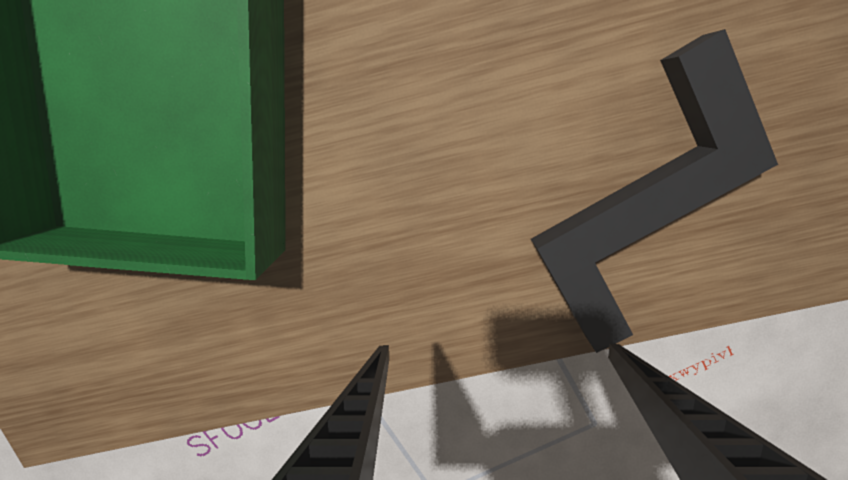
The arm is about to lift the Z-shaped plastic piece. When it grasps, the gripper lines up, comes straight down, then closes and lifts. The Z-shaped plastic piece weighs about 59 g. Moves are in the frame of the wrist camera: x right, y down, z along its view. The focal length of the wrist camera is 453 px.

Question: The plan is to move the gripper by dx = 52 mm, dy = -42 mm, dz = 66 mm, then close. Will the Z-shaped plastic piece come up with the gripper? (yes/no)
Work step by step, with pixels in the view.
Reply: Open fingertips: (504, 233) and (659, 231)
Their height above the table: 6 mm
Way in: clear.
The fingers overlap it by 10 mm from their tips.
Width at the pads: 44 mm
Once gripped, the pads press on it about 20° from head-on.
Weight: about 59 g
Center of mass: (646, 204), 28 mm horizontally from the middle of where it's gripped
The pads can hold that.
Answer: yes

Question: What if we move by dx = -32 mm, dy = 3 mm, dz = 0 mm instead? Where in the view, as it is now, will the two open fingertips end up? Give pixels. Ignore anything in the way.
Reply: (295, 360) and (514, 359)

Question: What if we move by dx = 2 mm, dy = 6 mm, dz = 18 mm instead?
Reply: (397, 356) and (595, 355)

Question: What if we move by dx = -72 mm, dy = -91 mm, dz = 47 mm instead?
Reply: (236, 122) and (404, 120)
